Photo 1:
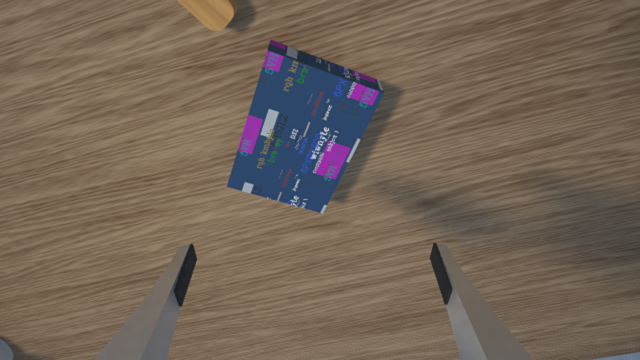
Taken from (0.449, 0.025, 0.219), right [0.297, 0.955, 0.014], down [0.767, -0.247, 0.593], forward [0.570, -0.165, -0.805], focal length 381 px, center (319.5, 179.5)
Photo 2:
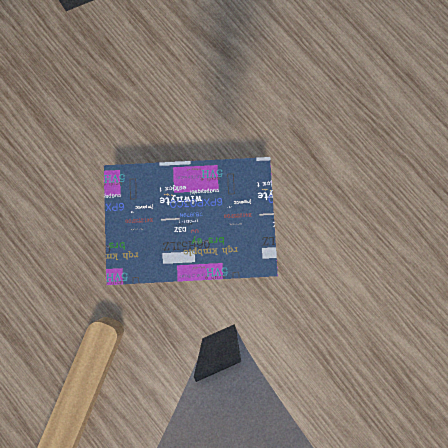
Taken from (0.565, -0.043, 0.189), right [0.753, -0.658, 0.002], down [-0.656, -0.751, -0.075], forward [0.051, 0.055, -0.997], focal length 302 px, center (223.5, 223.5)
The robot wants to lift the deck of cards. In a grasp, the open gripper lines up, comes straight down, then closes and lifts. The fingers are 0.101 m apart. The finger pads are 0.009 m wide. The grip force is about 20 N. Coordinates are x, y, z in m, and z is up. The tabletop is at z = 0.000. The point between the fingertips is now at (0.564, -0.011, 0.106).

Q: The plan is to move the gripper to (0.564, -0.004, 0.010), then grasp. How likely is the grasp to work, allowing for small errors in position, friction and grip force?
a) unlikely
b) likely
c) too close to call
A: c
